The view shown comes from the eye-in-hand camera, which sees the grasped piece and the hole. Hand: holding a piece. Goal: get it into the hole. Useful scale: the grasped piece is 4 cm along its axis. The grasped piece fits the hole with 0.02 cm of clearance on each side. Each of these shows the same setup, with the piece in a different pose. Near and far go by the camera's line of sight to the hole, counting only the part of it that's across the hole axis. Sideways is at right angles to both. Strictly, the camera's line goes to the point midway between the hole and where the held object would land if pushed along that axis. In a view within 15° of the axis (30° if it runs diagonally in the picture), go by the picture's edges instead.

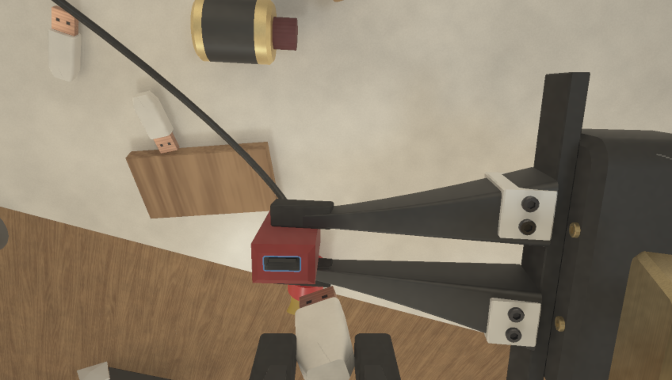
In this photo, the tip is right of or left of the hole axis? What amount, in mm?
14 mm right

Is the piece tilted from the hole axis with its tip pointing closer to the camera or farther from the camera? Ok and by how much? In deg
1° farther

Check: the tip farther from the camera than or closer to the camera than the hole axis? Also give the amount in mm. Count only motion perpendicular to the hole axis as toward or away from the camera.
6 mm farther

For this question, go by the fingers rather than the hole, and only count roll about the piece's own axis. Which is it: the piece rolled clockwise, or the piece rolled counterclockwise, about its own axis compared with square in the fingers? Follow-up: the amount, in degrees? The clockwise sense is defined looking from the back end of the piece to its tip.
18° counterclockwise
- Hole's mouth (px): (282, 263)
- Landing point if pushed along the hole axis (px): (319, 286)

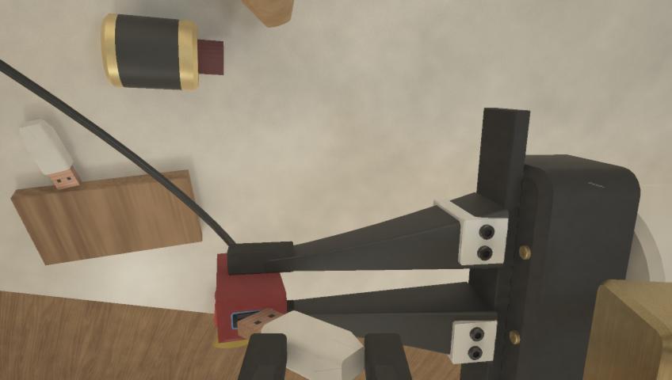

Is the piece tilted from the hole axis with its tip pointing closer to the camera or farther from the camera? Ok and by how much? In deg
2° farther

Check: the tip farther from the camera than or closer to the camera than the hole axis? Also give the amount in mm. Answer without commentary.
2 mm closer

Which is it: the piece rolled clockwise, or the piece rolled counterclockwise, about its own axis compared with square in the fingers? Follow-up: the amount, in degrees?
4° counterclockwise
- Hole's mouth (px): (252, 318)
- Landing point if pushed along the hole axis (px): (252, 313)

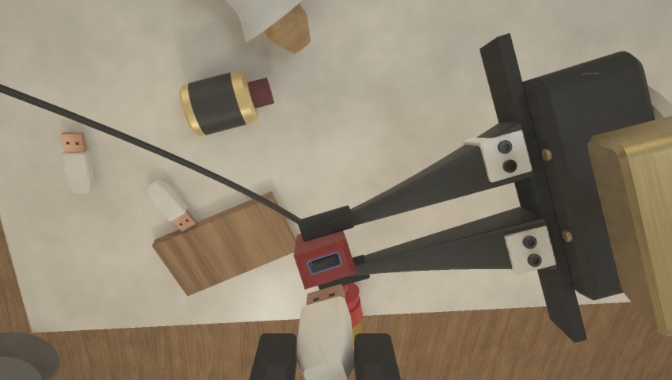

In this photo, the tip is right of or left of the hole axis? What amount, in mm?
1 mm left

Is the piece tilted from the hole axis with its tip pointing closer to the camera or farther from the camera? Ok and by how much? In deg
9° closer

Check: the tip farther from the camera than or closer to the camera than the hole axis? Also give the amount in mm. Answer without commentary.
2 mm farther

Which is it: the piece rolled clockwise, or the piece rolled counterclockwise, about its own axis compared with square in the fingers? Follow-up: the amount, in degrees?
18° counterclockwise
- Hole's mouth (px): (324, 263)
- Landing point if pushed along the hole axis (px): (323, 268)

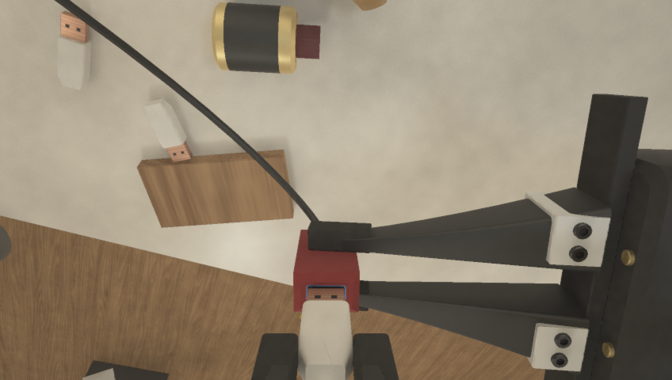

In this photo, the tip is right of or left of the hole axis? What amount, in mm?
0 mm

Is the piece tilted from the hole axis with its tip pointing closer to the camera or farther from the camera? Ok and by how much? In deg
0°

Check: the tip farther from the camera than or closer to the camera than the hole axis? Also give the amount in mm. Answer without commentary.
0 mm

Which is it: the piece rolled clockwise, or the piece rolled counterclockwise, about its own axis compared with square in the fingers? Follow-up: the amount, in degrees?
0°
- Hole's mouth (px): (326, 293)
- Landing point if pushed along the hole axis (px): (326, 293)

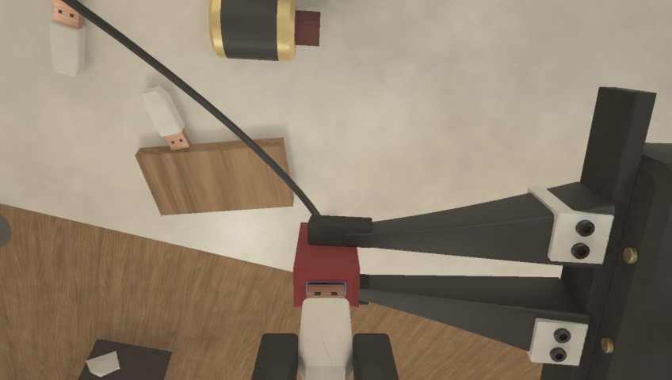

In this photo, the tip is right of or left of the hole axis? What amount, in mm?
0 mm

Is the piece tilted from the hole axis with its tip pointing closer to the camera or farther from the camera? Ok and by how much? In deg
0°

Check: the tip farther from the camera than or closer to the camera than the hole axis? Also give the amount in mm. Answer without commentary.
0 mm

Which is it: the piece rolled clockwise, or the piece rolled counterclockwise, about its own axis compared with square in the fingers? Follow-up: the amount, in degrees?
0°
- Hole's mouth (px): (326, 289)
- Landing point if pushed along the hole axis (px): (326, 289)

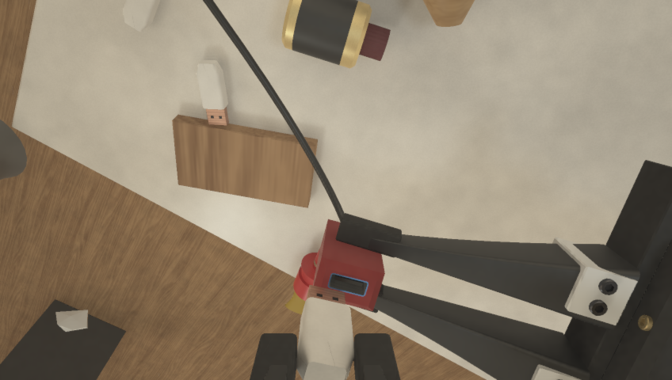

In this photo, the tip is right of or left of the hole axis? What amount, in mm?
7 mm left

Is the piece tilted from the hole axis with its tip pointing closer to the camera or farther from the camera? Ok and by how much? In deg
0°

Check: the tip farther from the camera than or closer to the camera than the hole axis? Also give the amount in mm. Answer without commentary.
2 mm farther

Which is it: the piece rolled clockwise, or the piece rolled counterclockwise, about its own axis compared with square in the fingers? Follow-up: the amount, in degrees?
14° clockwise
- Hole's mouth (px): (348, 284)
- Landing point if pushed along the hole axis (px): (326, 289)

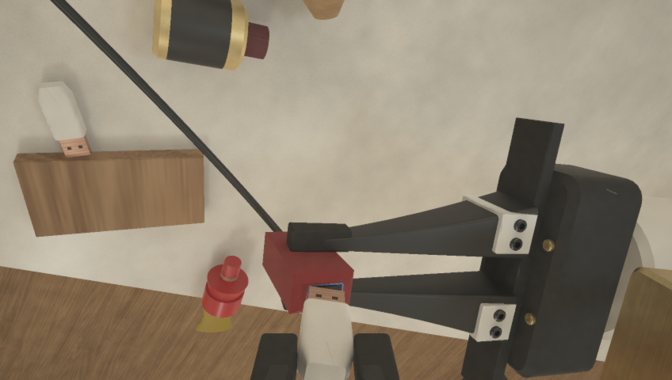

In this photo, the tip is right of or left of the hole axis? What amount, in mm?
0 mm

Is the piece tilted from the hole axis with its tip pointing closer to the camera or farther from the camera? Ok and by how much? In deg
12° farther

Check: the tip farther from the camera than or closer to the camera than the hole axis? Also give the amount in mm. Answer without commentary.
2 mm closer

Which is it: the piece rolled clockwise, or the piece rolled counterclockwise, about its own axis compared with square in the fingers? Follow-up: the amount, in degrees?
9° clockwise
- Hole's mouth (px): (325, 291)
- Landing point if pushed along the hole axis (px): (321, 289)

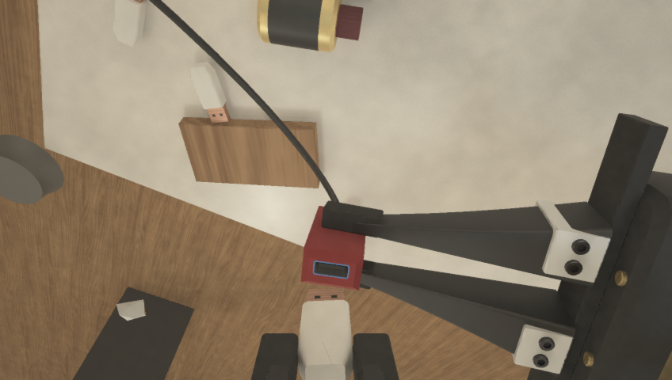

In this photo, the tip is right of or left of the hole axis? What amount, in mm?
0 mm

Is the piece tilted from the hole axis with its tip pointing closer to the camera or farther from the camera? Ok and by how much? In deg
6° farther

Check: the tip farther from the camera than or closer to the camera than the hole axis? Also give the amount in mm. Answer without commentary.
0 mm

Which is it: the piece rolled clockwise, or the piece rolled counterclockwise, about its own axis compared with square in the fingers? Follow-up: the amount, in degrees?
3° counterclockwise
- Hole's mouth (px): (331, 269)
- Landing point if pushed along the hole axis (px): (331, 269)
